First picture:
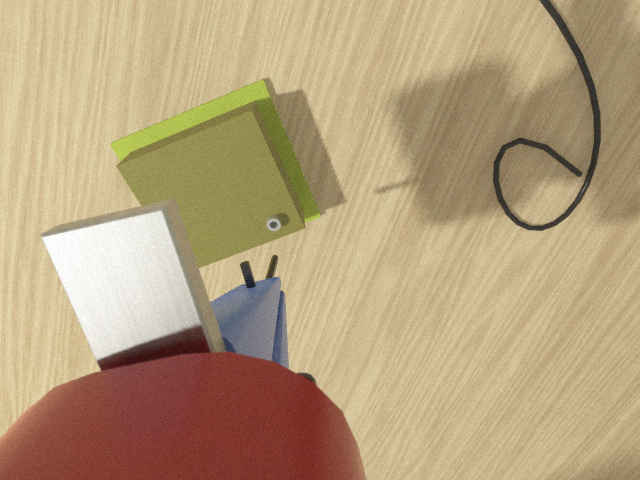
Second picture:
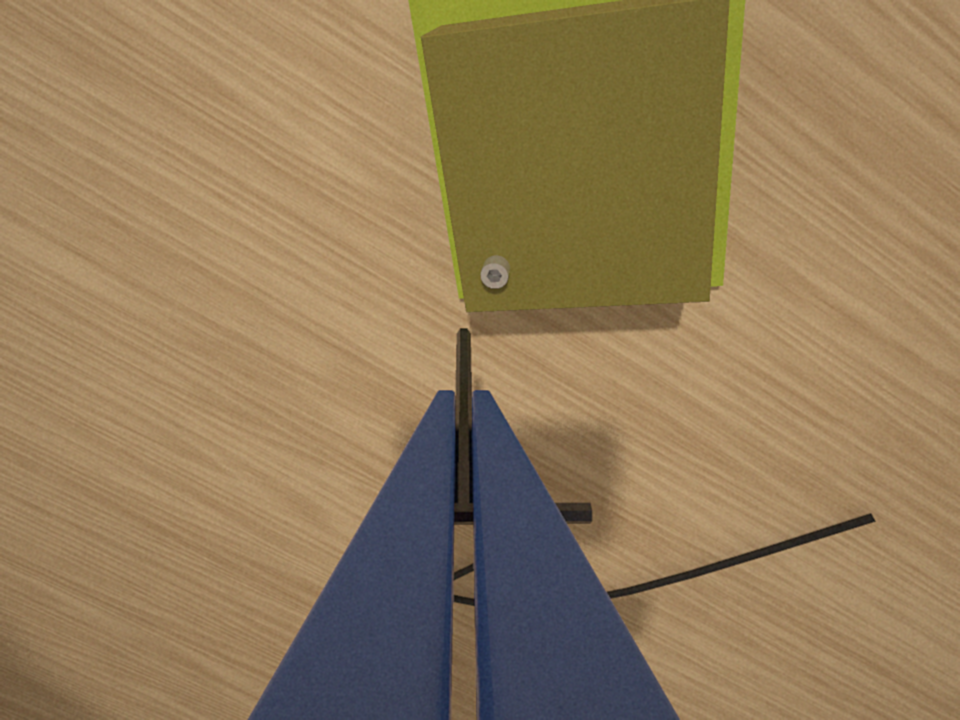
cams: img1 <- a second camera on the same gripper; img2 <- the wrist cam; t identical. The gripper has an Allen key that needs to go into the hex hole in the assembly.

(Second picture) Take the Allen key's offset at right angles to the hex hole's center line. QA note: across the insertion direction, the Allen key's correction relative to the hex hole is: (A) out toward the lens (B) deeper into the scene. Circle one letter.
A

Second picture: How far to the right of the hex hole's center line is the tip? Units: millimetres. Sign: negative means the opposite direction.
-2.7

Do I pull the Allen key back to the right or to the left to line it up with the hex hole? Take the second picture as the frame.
right

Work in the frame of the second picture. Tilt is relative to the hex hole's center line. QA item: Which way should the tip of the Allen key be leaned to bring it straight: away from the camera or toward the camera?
The tip should be leaned 4.3° toward the camera.

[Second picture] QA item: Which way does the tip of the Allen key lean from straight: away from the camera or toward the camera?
The tip leans 4.3° away from the camera.

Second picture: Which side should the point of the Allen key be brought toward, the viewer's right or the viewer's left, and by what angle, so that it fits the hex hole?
The viewer's right, 9.2°

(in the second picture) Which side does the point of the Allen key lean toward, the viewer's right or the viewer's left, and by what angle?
The viewer's left, 9.2°

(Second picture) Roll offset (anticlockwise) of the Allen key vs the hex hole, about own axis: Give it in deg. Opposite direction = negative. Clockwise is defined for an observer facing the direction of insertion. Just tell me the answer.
-8.4

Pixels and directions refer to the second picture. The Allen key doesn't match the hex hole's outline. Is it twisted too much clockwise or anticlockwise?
clockwise
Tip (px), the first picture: (275, 257)
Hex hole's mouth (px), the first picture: (273, 224)
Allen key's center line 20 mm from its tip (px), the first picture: (270, 275)
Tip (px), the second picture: (463, 333)
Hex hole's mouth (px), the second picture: (494, 275)
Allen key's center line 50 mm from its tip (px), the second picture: (463, 501)
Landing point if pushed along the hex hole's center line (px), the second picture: (482, 276)
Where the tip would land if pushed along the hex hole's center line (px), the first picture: (276, 229)
